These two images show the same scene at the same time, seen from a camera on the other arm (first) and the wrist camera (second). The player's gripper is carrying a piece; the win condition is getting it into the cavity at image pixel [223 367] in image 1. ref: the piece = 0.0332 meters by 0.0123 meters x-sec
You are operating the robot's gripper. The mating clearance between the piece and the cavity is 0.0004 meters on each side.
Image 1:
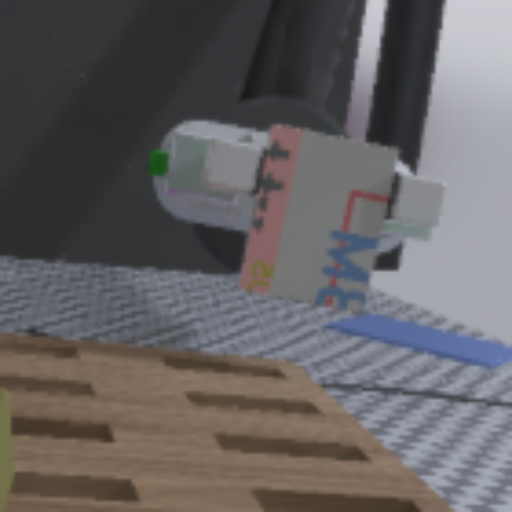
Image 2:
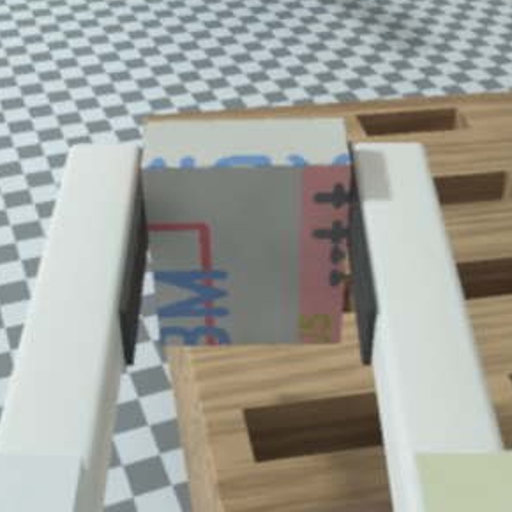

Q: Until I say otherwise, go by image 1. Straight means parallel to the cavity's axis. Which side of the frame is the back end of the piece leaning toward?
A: Right

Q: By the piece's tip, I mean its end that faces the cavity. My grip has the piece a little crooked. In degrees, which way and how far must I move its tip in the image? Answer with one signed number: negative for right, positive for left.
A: -3°

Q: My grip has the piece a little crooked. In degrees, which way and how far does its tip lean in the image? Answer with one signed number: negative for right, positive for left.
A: 3°

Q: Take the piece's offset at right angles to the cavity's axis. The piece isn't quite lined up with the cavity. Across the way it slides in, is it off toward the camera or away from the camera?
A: toward

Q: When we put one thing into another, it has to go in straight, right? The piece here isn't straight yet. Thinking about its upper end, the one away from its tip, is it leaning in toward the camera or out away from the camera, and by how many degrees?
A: Out away from the camera, 6 degrees.

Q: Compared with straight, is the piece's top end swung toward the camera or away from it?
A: The top end is swung away from the camera.

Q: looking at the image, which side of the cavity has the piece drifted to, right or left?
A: right

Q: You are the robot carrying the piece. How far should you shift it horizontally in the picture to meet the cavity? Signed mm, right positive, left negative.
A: -17.5 mm
